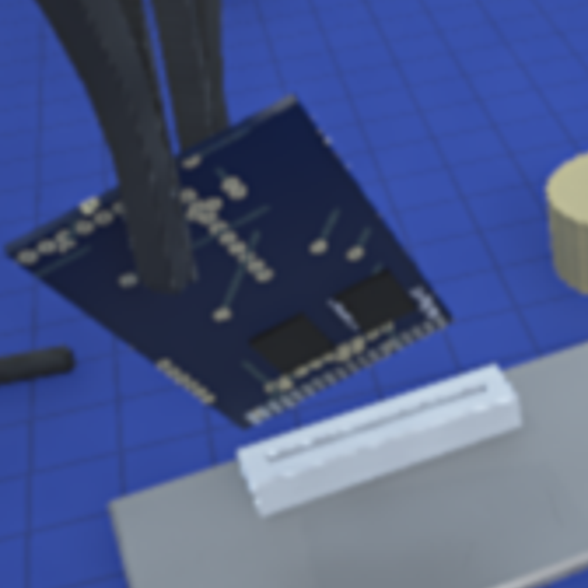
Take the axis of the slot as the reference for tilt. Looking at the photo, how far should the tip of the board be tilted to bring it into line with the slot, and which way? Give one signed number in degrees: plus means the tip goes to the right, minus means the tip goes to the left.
-16°
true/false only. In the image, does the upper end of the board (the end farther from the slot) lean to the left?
true
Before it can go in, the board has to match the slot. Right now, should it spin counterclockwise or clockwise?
counterclockwise
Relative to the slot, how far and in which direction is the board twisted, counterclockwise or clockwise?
It's twisted 5° clockwise.
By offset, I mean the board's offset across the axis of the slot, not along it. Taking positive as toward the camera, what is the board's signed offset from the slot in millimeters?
+4 mm
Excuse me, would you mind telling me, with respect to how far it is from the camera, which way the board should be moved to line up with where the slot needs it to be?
Farther from the camera
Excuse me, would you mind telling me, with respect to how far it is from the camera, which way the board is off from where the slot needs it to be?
Too near the camera
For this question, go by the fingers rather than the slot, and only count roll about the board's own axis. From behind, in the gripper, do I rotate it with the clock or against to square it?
with
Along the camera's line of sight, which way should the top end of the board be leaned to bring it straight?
Away from the camera
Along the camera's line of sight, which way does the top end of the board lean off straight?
Toward the camera
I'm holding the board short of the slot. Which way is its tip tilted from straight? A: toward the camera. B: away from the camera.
B
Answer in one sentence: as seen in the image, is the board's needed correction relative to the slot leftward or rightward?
Its needed correction is rightward.
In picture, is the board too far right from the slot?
No
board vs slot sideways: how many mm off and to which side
3 mm, left
